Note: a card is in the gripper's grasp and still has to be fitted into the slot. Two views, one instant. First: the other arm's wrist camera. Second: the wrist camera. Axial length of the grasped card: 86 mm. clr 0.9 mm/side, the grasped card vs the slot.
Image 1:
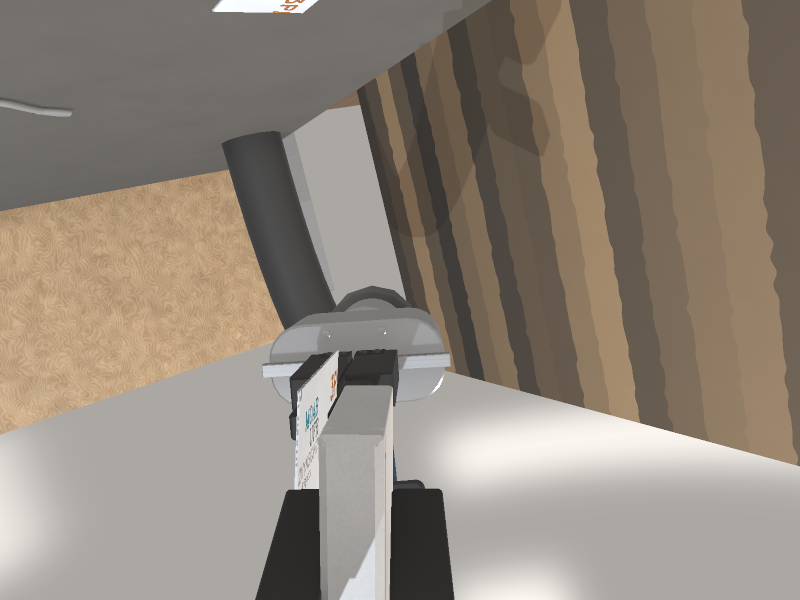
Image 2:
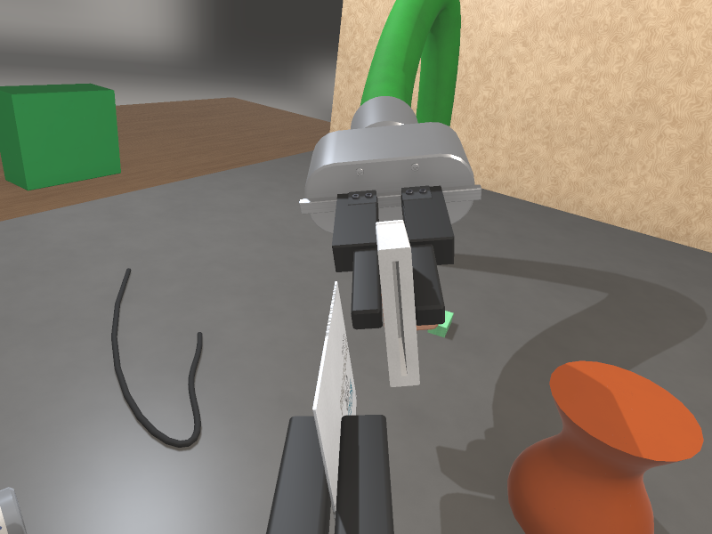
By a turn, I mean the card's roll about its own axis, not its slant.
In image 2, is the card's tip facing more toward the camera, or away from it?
Away
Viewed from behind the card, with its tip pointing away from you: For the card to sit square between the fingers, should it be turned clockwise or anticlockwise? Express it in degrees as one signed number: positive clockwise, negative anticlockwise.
6
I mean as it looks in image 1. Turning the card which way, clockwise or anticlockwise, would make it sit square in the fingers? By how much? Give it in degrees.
Anticlockwise, 6 deg
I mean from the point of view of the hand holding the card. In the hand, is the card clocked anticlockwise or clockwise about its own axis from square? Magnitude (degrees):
Anticlockwise, 6 deg
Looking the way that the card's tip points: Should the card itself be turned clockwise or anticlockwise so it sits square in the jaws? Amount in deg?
Clockwise, 6 deg
